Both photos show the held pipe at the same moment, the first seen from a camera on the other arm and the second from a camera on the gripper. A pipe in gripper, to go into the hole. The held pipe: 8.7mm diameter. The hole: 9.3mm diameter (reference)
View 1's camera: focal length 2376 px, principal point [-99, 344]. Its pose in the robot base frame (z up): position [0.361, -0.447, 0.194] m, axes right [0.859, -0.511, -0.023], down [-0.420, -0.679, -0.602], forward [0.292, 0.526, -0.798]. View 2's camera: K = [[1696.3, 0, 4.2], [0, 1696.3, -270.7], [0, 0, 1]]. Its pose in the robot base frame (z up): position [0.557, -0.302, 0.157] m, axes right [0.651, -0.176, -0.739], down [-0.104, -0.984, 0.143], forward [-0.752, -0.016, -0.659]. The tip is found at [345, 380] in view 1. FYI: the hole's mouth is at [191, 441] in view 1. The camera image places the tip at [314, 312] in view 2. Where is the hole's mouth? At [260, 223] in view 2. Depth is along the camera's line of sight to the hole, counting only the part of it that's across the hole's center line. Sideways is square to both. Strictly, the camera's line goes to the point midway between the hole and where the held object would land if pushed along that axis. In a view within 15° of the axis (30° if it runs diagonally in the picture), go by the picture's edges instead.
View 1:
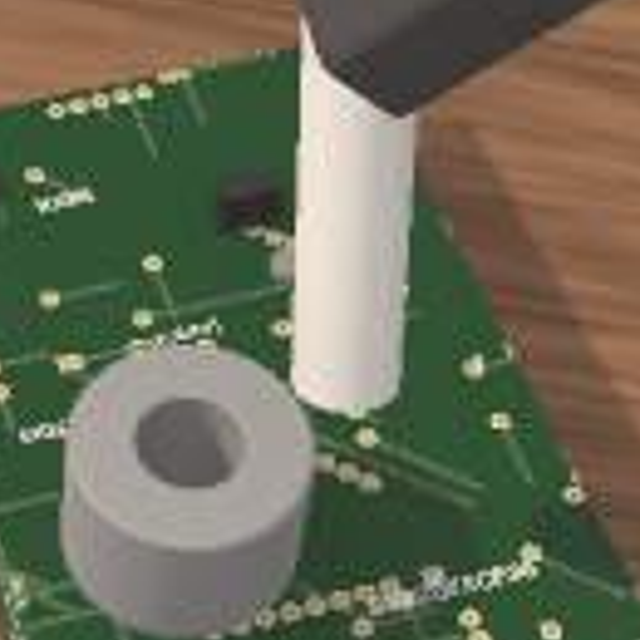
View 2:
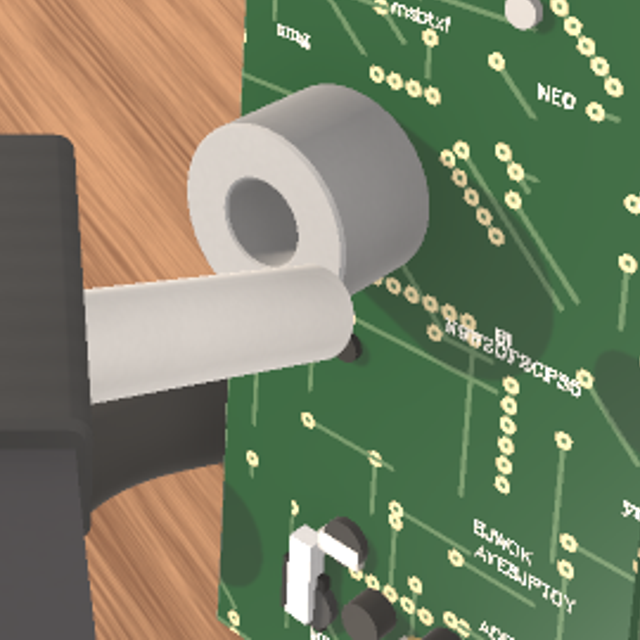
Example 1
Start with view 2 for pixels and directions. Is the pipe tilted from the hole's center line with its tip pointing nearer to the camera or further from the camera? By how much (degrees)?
further, 15°
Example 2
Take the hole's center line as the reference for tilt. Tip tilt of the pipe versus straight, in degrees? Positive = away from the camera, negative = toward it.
+15°
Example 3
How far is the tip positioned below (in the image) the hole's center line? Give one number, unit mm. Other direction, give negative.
10
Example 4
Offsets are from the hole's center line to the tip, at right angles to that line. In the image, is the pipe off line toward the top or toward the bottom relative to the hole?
Toward the bottom
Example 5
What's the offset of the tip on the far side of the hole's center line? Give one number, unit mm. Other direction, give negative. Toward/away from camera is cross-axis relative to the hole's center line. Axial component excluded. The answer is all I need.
-7
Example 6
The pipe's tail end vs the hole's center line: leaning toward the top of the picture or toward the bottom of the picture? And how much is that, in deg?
up, 12°
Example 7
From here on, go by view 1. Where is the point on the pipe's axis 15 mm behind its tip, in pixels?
[352, 224]
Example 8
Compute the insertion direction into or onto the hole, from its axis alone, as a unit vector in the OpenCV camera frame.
[0.02, 0.60, 0.80]
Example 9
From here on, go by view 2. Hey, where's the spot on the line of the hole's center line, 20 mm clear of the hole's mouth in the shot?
[127, 293]
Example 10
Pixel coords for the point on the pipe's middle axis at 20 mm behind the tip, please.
[190, 330]
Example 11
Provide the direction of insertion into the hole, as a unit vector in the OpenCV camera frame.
[0.74, -0.14, 0.66]
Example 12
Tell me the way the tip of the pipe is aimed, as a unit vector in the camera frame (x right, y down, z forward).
[0.67, 0.17, 0.72]
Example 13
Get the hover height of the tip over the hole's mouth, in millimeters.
7 mm
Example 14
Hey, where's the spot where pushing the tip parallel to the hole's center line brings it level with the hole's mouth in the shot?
[355, 287]
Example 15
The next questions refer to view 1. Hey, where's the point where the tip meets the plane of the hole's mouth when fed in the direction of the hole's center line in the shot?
[335, 426]
